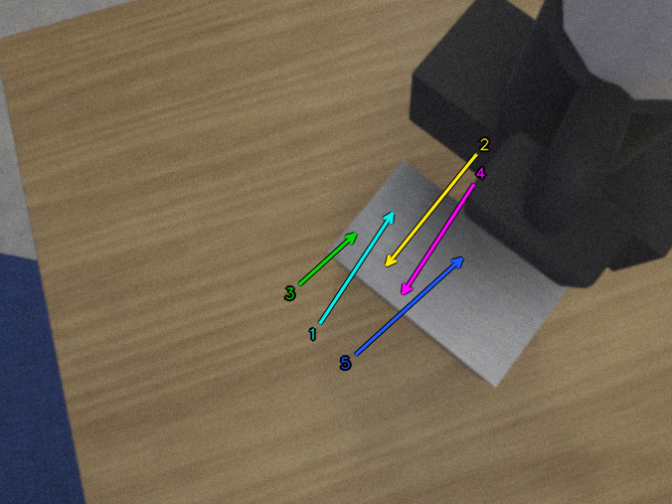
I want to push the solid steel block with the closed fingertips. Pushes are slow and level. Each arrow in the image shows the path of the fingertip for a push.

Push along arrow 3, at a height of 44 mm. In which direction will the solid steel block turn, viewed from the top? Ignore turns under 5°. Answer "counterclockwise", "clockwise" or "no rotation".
clockwise
